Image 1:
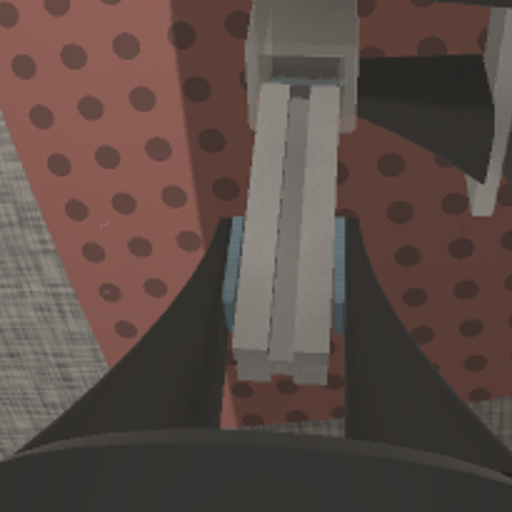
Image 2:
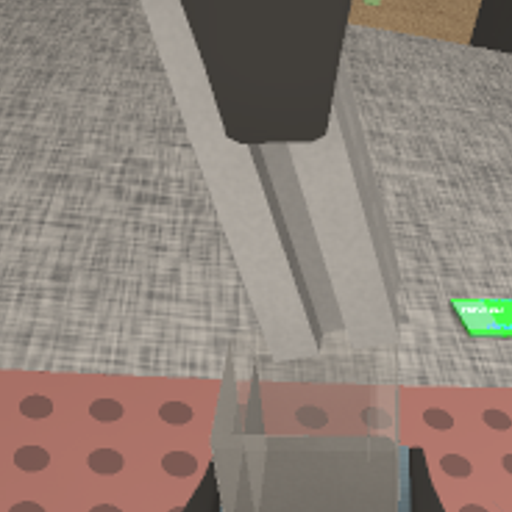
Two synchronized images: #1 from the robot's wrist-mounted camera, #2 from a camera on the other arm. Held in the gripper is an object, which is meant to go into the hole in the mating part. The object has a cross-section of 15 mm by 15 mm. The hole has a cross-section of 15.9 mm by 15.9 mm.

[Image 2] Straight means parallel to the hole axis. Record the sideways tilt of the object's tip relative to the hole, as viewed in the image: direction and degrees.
Right, 13°
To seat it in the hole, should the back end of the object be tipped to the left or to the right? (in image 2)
right
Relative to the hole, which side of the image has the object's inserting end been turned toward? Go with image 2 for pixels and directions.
Right
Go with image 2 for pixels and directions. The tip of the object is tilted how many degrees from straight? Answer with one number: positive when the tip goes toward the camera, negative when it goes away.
+2°
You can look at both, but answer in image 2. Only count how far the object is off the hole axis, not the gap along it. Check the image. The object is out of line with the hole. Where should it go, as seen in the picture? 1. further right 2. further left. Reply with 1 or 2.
2
